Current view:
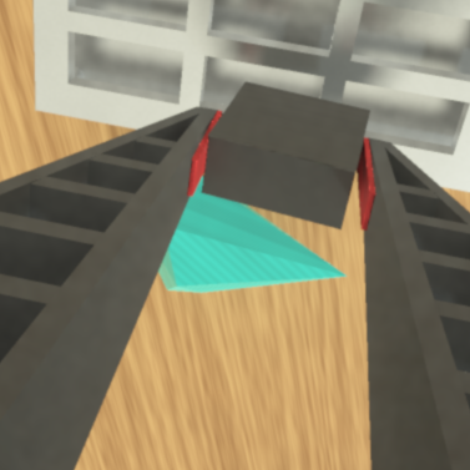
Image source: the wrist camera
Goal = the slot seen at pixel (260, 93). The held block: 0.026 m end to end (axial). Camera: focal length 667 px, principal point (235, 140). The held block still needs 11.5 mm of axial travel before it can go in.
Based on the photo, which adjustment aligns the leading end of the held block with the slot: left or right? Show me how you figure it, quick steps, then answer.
Leading end at (301, 121), slot at (260, 93)
Gap along the axis ≈ 11.5 mm
Pushed straight in, it lands at (305, 99)
Its miss has a component of 45.6 px right
Scale that way ≈ 4.45 px/mm
Offset = 45.6 / 4.45 = 10.2 mm
So: Left
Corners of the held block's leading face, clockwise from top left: (245, 80), (370, 109), (357, 162), (238, 132)
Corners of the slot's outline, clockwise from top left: (204, 55), (324, 77), (313, 129), (198, 108)
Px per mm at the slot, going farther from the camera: 4.0
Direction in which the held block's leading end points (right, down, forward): [0.27, -0.44, 0.85]
